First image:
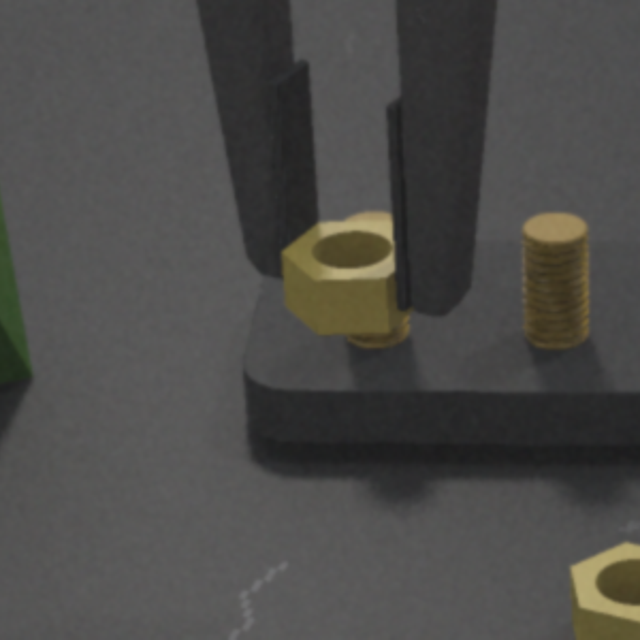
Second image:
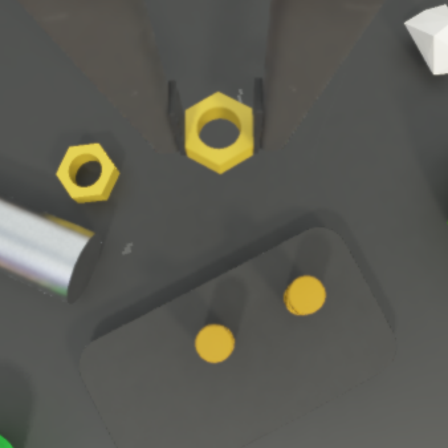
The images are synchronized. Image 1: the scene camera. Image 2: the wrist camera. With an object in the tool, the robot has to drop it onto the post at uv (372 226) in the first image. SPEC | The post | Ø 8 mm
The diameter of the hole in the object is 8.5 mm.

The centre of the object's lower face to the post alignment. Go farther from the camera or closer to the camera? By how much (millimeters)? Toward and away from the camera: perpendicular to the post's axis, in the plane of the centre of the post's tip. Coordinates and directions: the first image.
35.3 mm farther
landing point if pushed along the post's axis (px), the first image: (358, 379)
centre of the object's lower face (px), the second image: (219, 138)

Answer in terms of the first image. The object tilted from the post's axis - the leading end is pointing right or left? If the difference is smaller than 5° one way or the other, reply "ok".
ok

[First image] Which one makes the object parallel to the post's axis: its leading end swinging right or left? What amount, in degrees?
1° left

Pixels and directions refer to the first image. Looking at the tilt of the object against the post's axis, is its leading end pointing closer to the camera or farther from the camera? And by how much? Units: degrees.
0°
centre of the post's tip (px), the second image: (306, 294)
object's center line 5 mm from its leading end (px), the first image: (352, 264)
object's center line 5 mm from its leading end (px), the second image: (219, 130)
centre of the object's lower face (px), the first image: (355, 306)
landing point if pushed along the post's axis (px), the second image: (221, 151)
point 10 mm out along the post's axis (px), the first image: (369, 150)
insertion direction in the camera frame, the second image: [0.01, 0.17, 0.98]

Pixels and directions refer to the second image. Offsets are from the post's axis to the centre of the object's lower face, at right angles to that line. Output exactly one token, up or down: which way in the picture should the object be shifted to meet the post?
down

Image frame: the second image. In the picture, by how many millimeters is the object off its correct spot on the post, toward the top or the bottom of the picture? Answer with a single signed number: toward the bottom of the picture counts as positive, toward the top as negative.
-30.6 mm

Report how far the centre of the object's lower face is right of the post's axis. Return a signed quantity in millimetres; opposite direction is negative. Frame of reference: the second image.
-17.8

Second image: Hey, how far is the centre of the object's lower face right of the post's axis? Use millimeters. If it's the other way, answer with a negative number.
-17.8
